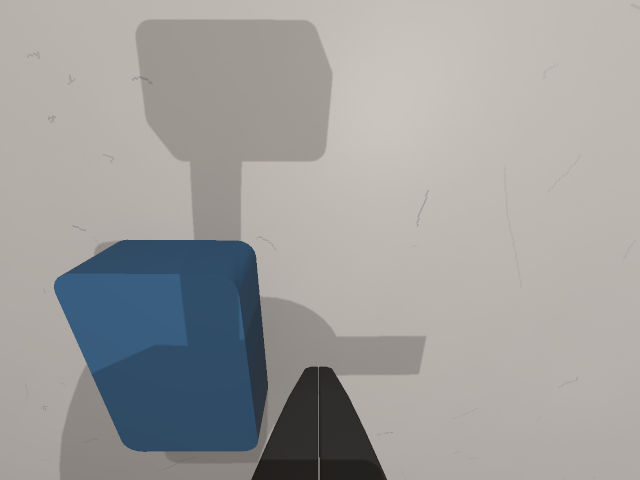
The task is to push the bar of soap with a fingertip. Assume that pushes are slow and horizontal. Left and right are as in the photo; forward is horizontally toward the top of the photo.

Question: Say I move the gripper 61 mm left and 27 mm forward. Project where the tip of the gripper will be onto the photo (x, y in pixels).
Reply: (142, 315)

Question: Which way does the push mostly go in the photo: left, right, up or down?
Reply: left

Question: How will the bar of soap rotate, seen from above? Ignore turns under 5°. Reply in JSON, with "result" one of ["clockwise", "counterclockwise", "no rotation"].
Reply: {"result": "counterclockwise"}

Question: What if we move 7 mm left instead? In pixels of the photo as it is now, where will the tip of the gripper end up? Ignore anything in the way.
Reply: (300, 370)

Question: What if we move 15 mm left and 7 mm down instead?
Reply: (283, 357)

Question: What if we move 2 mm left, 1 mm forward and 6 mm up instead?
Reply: (313, 383)

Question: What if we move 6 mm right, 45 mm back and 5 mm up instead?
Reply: (331, 454)
